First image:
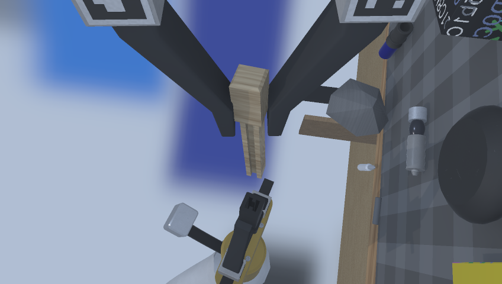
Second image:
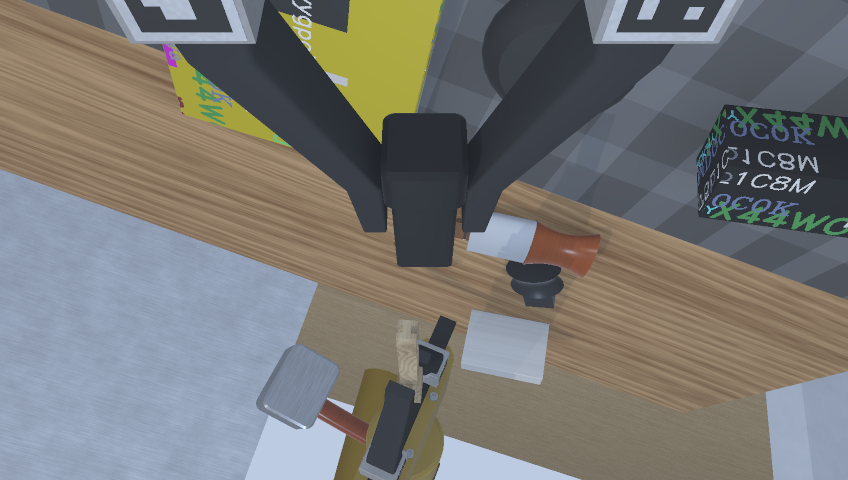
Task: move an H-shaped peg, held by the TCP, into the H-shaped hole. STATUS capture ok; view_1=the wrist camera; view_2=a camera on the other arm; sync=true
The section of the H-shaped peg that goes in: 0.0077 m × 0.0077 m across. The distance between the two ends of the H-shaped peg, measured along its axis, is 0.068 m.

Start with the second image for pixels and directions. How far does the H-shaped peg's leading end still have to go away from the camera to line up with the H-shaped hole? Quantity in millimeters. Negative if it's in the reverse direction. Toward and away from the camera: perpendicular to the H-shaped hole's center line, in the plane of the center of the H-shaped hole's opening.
-1
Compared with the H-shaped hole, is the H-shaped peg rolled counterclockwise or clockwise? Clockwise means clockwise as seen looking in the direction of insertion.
Counterclockwise
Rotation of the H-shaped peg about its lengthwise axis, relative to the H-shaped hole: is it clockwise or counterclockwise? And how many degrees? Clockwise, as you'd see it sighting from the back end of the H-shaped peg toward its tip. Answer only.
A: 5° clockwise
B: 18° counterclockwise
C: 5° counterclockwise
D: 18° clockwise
C
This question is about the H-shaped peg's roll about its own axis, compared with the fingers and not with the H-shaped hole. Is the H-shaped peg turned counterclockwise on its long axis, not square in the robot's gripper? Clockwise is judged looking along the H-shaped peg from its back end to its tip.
No
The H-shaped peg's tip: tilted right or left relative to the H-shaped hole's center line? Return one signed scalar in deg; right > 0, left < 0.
0
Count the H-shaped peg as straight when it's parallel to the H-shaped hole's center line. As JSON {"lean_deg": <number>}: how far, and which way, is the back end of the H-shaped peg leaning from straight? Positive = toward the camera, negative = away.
{"lean_deg": 6}
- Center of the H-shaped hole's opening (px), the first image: [252, 204]
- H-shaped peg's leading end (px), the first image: [256, 170]
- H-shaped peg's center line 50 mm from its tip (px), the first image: [251, 110]
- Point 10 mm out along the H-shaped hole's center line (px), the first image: [253, 199]
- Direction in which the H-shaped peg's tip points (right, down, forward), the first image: [0.05, 0.53, 0.85]
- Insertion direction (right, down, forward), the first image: [-0.05, 0.49, 0.87]
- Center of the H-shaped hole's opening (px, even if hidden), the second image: [424, 242]
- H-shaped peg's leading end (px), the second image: [407, 329]
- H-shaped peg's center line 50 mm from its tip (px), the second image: [409, 377]
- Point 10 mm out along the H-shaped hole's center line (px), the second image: [424, 259]
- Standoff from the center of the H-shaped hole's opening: 70 mm
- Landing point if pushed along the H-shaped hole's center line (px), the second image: [399, 240]
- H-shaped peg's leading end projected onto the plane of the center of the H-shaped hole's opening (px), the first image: [249, 212]
